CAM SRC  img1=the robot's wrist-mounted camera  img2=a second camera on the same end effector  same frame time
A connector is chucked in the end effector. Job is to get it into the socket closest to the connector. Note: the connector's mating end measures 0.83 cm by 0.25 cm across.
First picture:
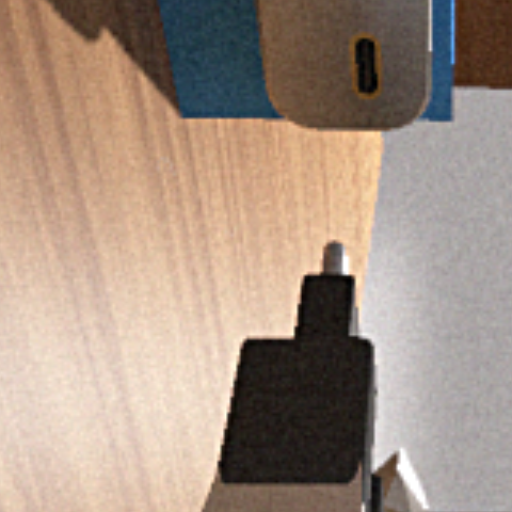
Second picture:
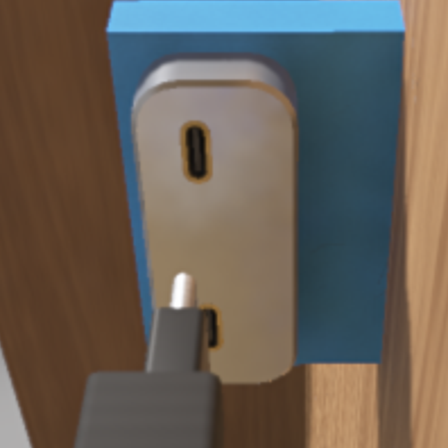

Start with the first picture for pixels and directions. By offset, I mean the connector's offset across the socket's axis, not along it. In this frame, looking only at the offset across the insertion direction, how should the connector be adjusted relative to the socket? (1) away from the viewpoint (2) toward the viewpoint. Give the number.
2
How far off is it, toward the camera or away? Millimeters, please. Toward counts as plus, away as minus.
-4.3 mm
